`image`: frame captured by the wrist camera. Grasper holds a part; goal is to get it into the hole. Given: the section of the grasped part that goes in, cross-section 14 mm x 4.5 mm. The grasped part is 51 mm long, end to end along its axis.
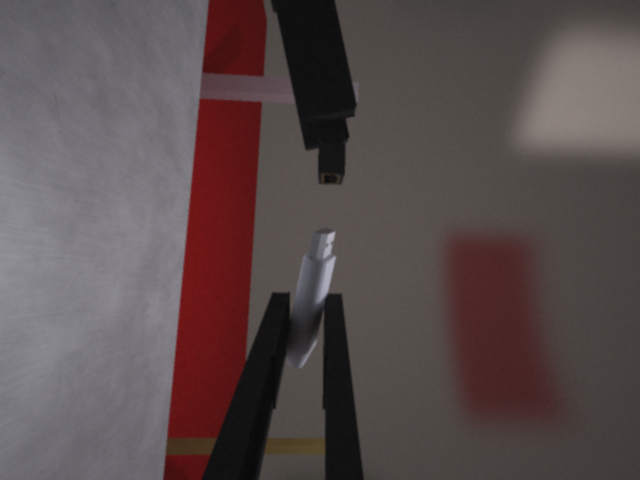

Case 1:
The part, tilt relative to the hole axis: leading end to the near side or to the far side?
Near side
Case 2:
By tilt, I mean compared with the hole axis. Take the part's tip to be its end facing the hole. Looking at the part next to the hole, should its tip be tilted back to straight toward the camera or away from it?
Its tip should be tilted back away from the camera.
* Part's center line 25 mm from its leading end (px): x=311, y=297
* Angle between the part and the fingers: 84 degrees
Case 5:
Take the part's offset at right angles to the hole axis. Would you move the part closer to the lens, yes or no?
No
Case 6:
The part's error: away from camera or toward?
Toward the camera.
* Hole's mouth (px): x=330, y=179
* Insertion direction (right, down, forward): [0.02, -1.00, 0.02]
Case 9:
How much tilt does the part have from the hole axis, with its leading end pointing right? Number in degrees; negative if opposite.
11
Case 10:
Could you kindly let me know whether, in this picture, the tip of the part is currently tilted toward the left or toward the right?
The tip is tilted toward the right.
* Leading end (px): x=325, y=230
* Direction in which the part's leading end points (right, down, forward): [0.21, -0.96, -0.17]
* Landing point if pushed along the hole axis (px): x=327, y=177
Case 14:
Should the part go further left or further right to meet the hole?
right
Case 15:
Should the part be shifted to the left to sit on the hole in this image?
No
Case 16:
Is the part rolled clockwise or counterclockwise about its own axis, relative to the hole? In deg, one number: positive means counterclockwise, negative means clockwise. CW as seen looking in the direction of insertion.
15
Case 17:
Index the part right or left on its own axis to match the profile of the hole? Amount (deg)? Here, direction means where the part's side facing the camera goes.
15 degrees right
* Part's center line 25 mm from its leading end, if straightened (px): x=324, y=302
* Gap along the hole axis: 19 mm
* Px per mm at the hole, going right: 2.8
